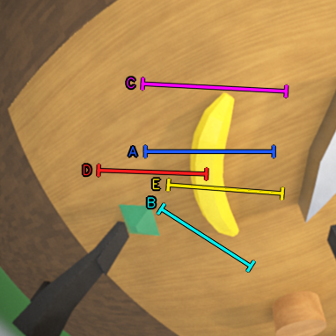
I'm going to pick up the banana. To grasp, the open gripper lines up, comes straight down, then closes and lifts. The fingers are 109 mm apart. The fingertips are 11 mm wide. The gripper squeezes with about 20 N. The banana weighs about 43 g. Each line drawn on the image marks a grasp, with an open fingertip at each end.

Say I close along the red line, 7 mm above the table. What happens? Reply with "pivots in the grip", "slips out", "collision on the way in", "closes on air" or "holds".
collision on the way in
